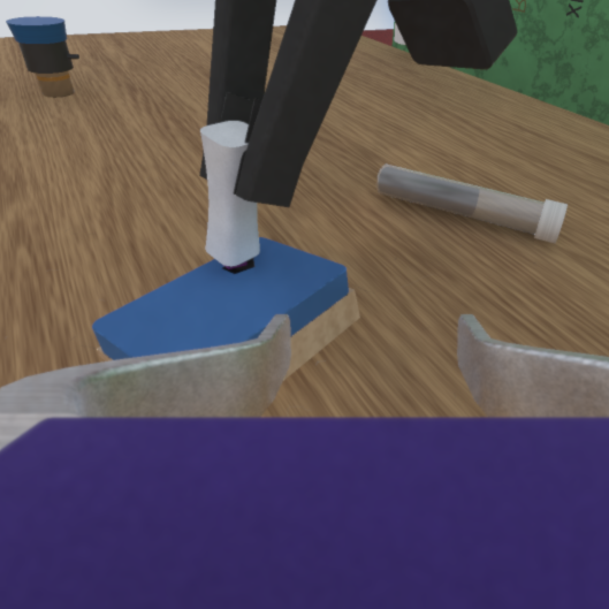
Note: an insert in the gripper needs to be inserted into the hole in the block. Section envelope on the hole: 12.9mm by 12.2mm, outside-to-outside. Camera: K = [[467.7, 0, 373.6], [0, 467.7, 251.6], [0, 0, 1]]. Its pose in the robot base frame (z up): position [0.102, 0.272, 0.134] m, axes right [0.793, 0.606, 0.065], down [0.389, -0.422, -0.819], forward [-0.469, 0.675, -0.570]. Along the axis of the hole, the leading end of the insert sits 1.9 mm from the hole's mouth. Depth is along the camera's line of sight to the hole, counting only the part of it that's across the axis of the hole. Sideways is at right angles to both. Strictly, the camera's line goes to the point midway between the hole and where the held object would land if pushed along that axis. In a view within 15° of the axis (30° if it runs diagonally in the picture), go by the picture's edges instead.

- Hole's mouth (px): (239, 265)
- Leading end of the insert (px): (233, 259)
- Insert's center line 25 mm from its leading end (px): (233, 208)
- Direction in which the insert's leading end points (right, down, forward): [-0.18, 0.78, 0.60]
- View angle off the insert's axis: 50.5 degrees
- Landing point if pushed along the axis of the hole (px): (234, 263)

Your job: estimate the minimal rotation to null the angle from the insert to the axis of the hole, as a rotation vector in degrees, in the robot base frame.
[2, -16, 0]

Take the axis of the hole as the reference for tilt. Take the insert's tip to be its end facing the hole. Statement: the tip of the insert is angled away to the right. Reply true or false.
false

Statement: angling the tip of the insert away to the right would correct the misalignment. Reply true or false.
true

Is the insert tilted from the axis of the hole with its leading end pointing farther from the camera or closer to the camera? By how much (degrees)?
13.0 degrees farther

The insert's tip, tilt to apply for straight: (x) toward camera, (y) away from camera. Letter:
x

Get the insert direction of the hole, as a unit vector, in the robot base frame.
[0.17, 0.00, -0.99]
